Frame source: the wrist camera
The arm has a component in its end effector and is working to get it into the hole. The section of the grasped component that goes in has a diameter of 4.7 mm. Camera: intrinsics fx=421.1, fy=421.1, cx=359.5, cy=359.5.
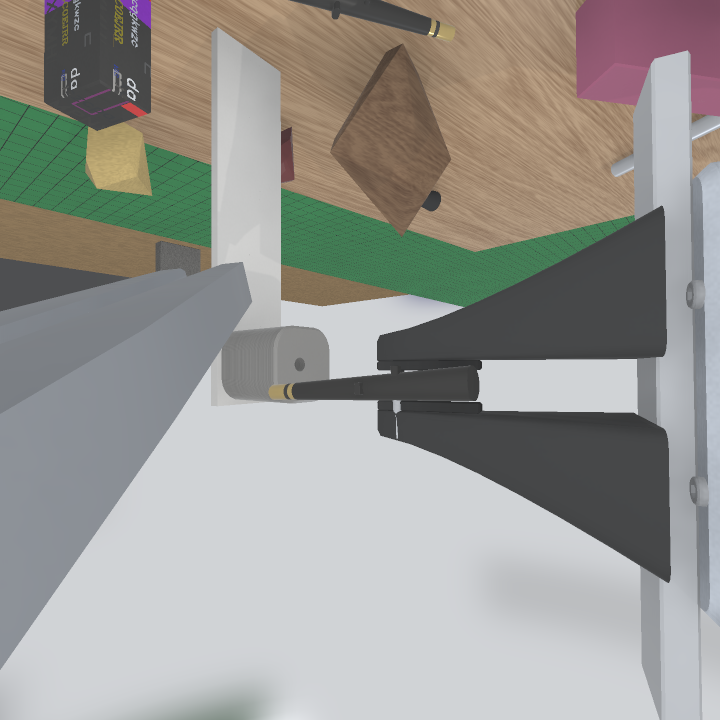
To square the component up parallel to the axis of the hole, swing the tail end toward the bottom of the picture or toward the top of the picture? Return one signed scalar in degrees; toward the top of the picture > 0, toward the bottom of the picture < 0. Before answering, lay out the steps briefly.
Tip at (274, 392)
50 mm back along its center line: (421, 385)
If it were straight, that would be at (414, 399)
The difference has a component of 13.5 px toward the top of the picture
At about 4.22 px/mm, that's 13.5 / 4.22 = 3.2 mm
Its tail end leans asin(3.2 / 50) = 4° that way, so its tip points toward the bottom of the picture
Answer: -4

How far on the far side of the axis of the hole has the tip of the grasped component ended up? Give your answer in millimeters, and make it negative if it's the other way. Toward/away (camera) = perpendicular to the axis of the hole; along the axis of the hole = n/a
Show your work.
Tip at (274, 392), hole at (299, 364)
Gap along the axis ≈ 11.0 mm
Pushed straight in, it lands at (251, 391)
Its miss has a component of 47.3 px nearer to the camera
Scale that way ≈ 2.25 px/mm
Offset = 47.3 / 2.25 = 21.0 mm
Answer: -21.0

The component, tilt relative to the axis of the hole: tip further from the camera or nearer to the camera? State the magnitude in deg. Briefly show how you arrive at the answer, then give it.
If it were straight, the component would be seen about 40° from end-on
It's seen about 44° from end-on
Its tail end leans 44 - 40 = 4° further from the camera, so its tip points nearer to the camera
Answer: 4° nearer
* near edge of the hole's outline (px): (294, 364)
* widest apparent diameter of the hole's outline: 14 px
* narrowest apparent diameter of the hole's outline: 10 px
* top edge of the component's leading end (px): (273, 384)
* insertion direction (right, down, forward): [-0.79, 0.01, 0.62]
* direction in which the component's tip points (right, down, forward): [-0.83, 0.07, 0.56]
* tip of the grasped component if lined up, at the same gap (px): (321, 364)
